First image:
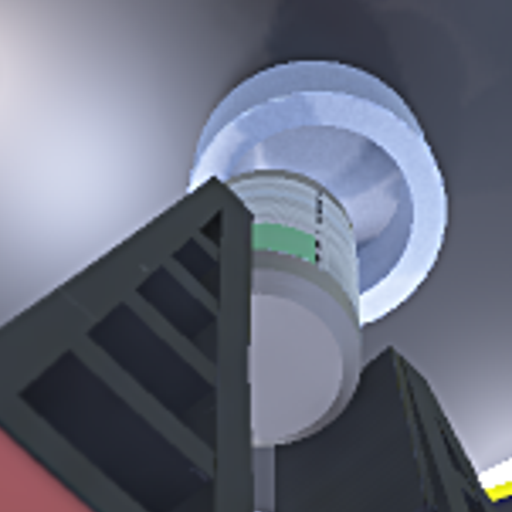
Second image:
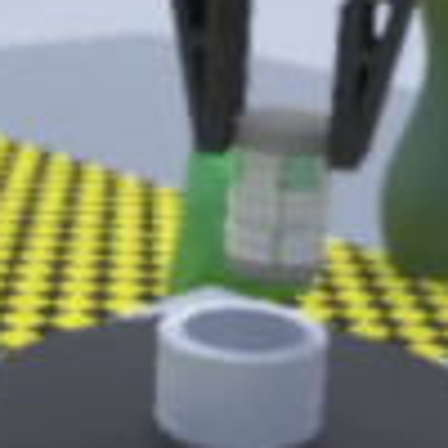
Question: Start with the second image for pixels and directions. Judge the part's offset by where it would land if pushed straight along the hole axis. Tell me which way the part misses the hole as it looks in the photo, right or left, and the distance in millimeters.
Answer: Right, 5.7 millimeters
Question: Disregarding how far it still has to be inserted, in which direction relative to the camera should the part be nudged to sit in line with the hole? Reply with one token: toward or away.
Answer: toward
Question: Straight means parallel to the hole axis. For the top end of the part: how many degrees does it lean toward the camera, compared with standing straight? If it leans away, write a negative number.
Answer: -3.2°
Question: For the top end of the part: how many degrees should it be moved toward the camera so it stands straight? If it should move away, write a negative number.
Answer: +3.2°
